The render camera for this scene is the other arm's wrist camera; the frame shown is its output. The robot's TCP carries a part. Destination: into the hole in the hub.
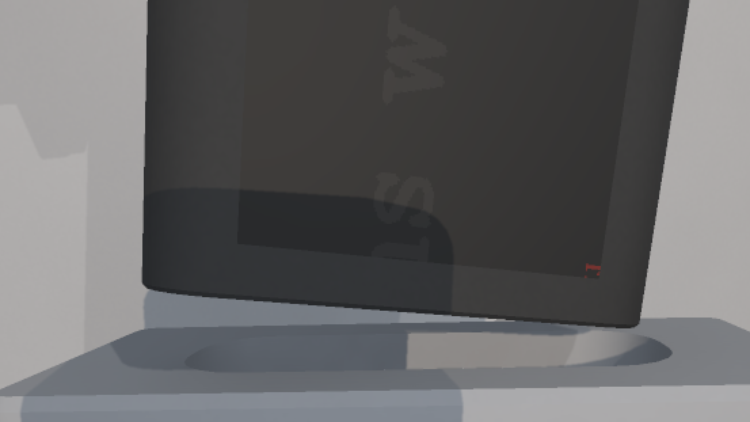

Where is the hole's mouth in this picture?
(426, 349)
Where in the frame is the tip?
(405, 305)
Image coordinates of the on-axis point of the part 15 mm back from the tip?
(418, 164)
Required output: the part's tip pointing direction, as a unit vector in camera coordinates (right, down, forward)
[-0.10, 0.98, 0.18]
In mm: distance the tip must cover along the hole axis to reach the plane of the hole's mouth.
5.9 mm
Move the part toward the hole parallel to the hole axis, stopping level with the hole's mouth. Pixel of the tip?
(407, 358)
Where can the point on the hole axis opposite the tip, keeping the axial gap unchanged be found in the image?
(425, 299)
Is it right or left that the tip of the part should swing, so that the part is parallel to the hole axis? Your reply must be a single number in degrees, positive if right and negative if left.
7
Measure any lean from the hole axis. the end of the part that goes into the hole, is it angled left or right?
left
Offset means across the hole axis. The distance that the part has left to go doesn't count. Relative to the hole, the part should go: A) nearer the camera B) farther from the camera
B
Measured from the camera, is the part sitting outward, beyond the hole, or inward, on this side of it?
Inward
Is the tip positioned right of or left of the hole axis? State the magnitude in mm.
2.2 mm left
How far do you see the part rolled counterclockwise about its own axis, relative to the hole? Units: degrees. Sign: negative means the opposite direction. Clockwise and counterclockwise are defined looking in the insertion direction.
16
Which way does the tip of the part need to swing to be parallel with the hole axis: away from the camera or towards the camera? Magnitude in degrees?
4° away
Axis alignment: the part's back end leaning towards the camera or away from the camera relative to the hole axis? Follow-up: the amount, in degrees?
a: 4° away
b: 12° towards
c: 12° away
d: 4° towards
a
